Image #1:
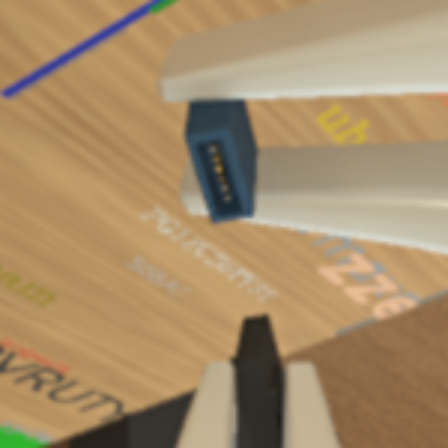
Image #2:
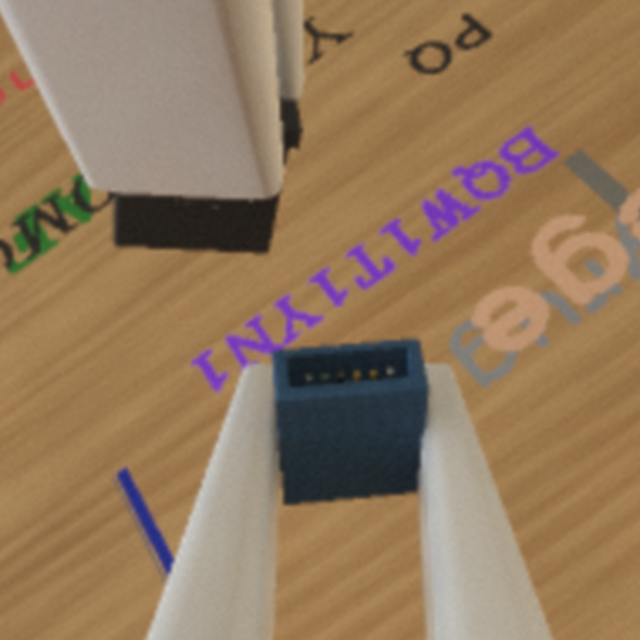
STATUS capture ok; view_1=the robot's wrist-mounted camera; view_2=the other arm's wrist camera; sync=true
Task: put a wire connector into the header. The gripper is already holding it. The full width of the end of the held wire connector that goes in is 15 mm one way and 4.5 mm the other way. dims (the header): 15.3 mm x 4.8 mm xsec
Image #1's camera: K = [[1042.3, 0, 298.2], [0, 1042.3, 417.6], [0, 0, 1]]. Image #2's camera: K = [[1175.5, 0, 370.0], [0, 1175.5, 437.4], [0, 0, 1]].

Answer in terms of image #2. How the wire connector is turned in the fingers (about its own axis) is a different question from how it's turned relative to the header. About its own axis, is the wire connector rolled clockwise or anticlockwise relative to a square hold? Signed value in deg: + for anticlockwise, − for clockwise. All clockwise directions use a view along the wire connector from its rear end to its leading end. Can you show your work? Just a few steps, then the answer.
Across its leading end, its midline runs from (113, 232) to (267, 240)
Square in the fingers, that would run from (115, 219) to (266, 253)
So it's rolled about 14° anticlockwise
Answer: 14
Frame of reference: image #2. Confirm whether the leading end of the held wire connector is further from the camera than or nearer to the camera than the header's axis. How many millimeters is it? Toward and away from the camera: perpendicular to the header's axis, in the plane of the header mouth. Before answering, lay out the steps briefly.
Image #2: leading end at (191, 236), header at (349, 366)
Image #1: leading end at (266, 353), header at (220, 179)
Let g be the gap along the axis, d the offset away from image #2's camera, and s the offset to the right in image #2
s ≈ -16.2 mm
In image #2 it looks 12.5 mm out along the axis: 0.63 g + 0.77 d + 0.07 s = 12.5
In image #1 it looks 10.4 mm across the axis (right is positive): -0.95 d - 0.3 s = 10.4
Solving: g = 28.8 mm, d = -5.8 mm
Answer: Nearer, 5.8 mm
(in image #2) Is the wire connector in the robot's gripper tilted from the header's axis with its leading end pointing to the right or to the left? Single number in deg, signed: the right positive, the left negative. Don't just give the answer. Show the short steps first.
Leading end at (191, 236)
10 mm back along its center line: (201, 155)
If it were straight, that would be at (180, 157)
The difference has a component of 20.8 px to the right
At about 11.07 px/mm, that's 20.8 / 11.07 = 1.9 mm
Its rear end leans asin(1.9 / 10) = 11° that way, so its leading end points to the left
Answer: -11
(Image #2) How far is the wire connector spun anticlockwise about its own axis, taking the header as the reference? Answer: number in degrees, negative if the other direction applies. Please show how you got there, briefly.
Across its leading end, its midline runs from (113, 232) to (267, 240)
Matched to the header, that would run from (113, 231) to (267, 241)
So it's rolled about 1° anticlockwise
Answer: 1
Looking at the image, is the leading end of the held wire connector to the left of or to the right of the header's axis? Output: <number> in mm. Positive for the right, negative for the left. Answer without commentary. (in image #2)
-16.2
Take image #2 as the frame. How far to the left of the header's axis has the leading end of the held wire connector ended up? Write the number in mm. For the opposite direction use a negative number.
16.2
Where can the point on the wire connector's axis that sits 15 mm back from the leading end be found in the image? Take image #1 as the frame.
(257, 404)
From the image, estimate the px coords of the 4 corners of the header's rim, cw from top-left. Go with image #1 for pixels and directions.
(195, 143), (222, 138), (243, 212), (217, 217)
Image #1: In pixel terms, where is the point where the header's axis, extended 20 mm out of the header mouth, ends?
(213, 247)
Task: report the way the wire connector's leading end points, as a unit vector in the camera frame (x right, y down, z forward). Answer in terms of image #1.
[0.06, -0.58, 0.81]
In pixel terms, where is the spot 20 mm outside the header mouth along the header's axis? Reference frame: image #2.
(350, 250)
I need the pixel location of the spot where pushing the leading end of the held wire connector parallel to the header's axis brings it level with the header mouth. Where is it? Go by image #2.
(216, 413)
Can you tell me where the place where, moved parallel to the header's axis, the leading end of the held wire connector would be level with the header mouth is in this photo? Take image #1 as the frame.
(269, 248)
